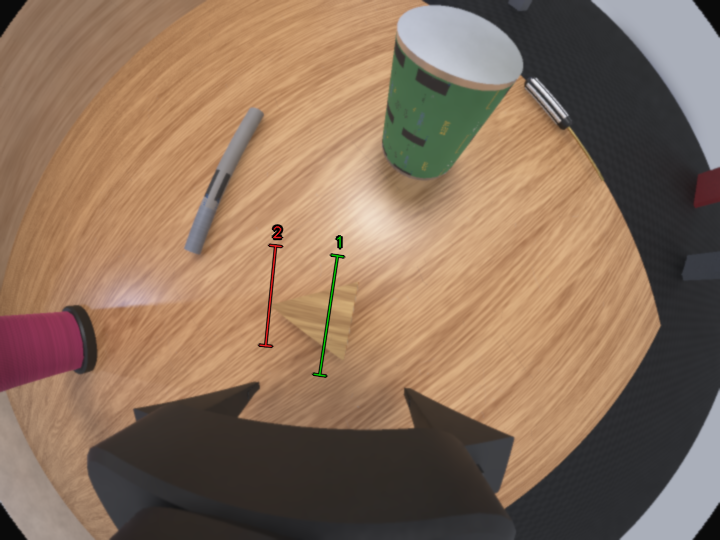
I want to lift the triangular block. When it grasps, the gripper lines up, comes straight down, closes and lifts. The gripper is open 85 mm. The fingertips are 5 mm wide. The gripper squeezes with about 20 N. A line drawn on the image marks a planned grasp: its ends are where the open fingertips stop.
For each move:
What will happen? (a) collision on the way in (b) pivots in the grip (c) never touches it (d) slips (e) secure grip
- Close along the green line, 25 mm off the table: e
